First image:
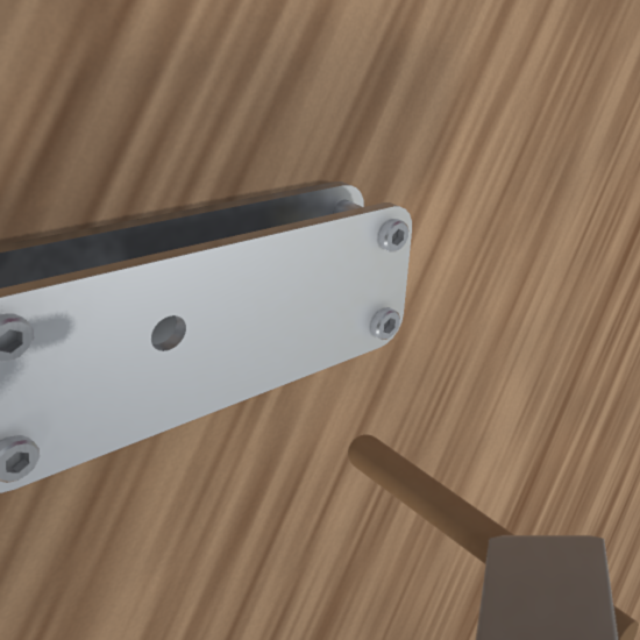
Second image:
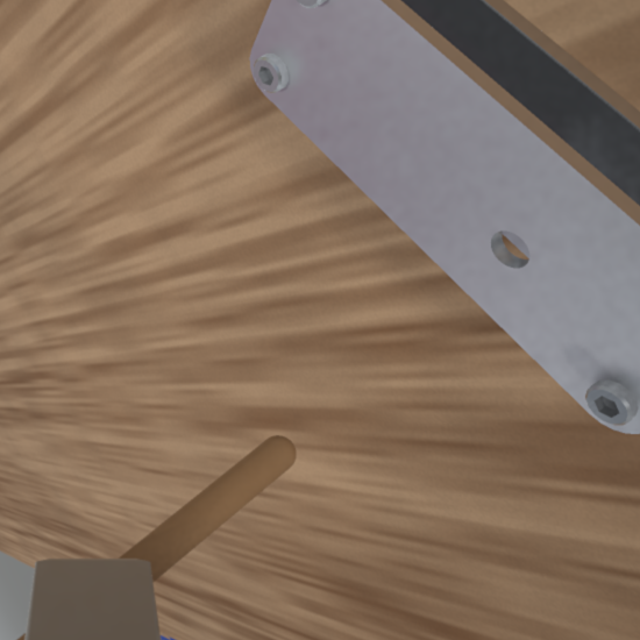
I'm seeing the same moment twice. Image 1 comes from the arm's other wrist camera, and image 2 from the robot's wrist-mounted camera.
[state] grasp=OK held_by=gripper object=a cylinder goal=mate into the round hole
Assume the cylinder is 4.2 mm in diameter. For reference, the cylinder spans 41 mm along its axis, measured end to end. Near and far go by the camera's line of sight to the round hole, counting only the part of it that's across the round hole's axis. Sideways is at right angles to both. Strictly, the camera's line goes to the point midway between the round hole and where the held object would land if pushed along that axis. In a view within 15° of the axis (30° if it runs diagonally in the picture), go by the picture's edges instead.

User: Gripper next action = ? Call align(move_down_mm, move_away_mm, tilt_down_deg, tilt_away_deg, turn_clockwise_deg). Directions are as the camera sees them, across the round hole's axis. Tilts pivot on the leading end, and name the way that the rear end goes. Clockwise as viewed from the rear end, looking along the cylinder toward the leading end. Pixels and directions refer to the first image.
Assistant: align(1.4, 3.9, -2, -1, 0)
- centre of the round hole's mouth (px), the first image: (168, 333)
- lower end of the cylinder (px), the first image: (354, 444)
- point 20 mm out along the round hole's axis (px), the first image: (248, 386)
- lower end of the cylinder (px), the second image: (290, 443)
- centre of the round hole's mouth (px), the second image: (509, 249)
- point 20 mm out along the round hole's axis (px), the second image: (418, 321)
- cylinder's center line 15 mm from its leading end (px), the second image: (201, 516)
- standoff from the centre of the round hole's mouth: 43.9 mm
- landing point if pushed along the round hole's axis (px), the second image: (505, 272)
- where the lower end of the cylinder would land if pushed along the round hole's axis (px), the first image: (157, 314)

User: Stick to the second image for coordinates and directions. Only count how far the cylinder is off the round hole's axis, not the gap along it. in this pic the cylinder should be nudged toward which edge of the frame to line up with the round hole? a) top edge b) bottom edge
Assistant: a

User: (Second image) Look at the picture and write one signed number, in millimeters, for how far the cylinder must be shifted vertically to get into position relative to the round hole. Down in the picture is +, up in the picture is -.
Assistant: -2.1 mm
